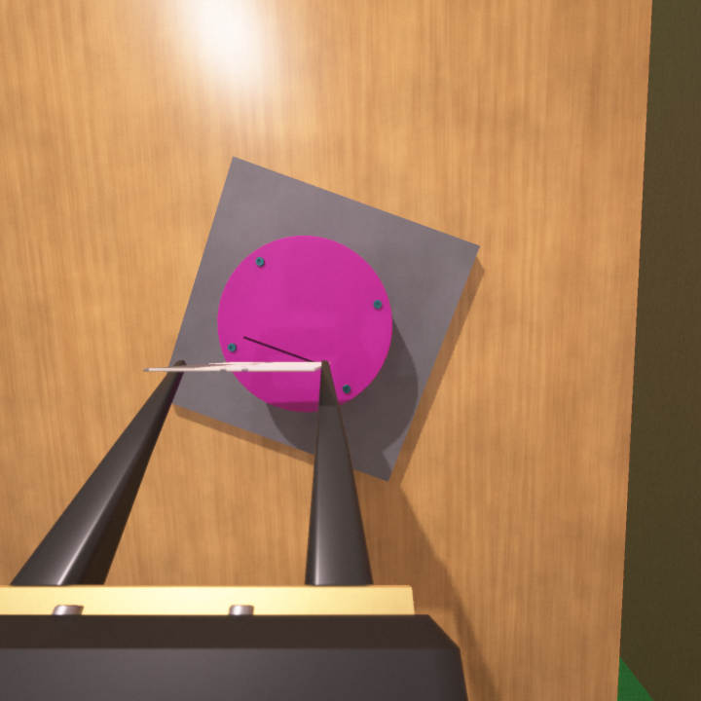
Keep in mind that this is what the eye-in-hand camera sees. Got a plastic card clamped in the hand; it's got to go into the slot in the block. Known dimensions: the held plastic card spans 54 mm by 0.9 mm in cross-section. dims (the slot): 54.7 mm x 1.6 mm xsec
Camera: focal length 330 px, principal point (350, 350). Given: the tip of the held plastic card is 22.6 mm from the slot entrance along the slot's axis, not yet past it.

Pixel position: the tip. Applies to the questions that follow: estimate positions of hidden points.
(283, 362)

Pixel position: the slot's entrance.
(283, 351)

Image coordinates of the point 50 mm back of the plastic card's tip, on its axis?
(259, 365)

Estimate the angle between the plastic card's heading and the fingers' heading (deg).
49.9°

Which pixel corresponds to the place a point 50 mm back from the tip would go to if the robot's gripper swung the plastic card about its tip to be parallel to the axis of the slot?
(256, 377)

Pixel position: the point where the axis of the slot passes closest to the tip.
(274, 355)

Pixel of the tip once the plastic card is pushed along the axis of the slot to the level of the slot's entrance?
(292, 358)

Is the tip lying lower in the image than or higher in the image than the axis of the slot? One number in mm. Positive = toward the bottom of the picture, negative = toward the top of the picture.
4.1

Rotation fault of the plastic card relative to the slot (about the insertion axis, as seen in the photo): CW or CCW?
CCW

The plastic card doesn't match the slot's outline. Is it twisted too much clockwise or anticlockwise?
anticlockwise

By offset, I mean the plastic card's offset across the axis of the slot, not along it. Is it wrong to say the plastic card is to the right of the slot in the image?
No

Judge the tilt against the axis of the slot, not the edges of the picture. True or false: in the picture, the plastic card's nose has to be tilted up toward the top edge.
True

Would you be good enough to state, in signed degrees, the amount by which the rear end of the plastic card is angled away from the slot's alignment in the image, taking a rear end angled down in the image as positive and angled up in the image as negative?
-5.9°

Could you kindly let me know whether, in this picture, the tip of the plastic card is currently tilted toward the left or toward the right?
The tip is tilted toward the left.

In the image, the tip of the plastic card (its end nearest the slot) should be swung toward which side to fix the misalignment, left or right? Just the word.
right
